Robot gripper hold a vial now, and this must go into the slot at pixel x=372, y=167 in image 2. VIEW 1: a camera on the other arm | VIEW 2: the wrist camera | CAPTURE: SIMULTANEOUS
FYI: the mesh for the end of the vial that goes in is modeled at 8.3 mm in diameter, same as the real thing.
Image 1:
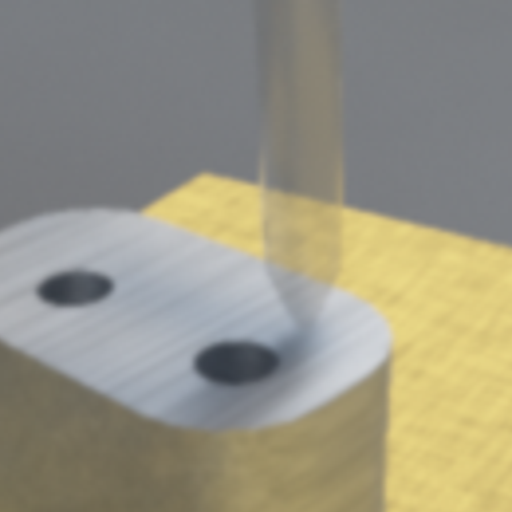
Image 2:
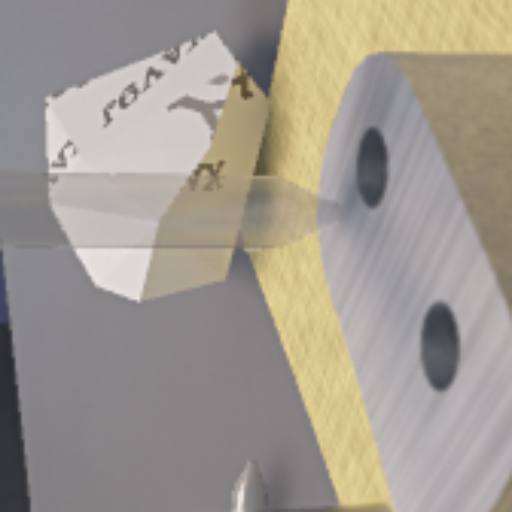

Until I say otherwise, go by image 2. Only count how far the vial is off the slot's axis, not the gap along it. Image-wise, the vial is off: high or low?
Low

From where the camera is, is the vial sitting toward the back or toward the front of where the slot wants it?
back

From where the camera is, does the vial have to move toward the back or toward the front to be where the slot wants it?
front
